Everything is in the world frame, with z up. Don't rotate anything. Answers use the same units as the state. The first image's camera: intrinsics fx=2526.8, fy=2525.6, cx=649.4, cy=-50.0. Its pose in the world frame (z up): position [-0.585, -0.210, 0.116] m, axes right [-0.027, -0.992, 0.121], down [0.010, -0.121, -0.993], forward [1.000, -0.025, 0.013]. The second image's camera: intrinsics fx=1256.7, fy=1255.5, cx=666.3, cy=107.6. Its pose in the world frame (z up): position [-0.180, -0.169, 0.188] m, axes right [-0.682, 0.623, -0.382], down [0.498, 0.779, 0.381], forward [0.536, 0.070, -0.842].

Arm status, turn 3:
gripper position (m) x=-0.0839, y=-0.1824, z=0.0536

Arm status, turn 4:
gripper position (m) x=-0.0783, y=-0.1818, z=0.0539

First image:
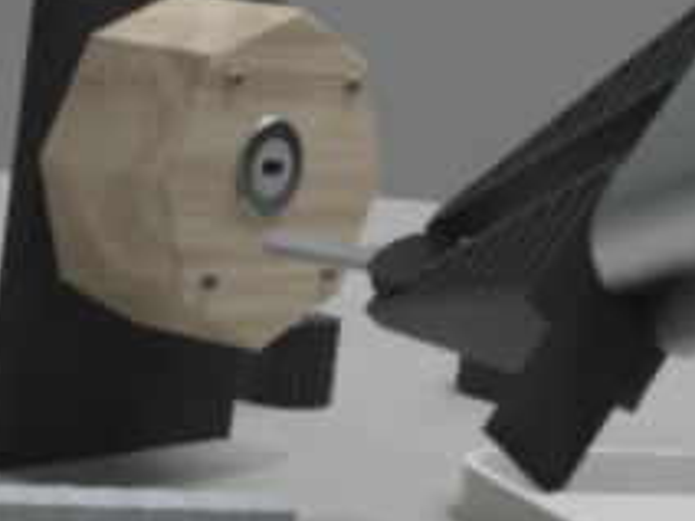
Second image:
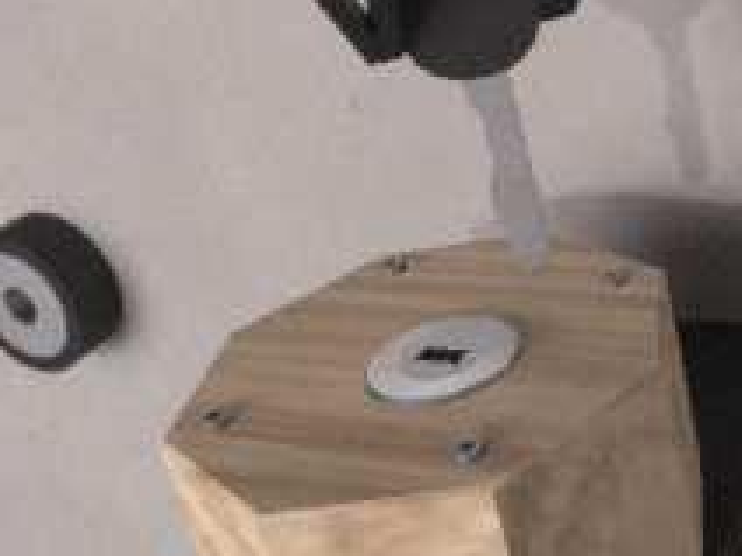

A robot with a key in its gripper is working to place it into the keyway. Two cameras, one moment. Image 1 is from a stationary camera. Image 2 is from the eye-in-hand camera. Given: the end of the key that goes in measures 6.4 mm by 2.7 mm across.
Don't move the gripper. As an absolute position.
x=-0.0783, y=-0.1818, z=0.0539
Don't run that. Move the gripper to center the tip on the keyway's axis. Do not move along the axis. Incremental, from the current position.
x=0.0070, y=-0.0044, z=0.0138
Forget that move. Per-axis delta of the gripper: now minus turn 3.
x=0.0056, y=0.0006, z=0.0003
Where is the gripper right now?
x=-0.0783, y=-0.1818, z=0.0539
